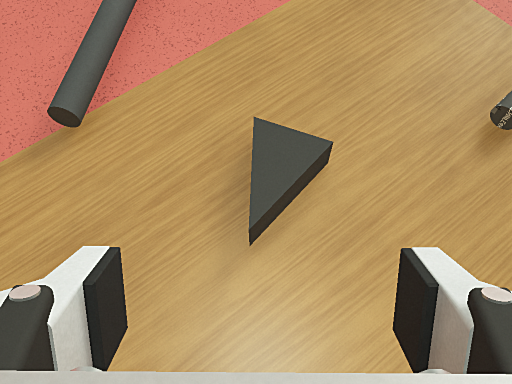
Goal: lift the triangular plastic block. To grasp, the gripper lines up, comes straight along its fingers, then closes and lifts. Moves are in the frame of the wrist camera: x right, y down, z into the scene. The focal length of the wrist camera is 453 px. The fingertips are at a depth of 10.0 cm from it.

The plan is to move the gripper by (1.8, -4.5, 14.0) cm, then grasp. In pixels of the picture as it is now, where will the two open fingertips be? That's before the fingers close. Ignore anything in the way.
(235, 147) and (348, 147)

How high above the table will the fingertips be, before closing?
1.5 cm

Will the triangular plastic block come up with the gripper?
Yes

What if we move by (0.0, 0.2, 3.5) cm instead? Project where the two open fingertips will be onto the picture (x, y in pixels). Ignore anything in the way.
(158, 268) and (359, 269)

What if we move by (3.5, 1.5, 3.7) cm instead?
(276, 312) and (473, 313)

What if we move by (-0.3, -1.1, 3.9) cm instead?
(152, 225) and (347, 226)

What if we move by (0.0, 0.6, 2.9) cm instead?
(153, 289) and (364, 290)
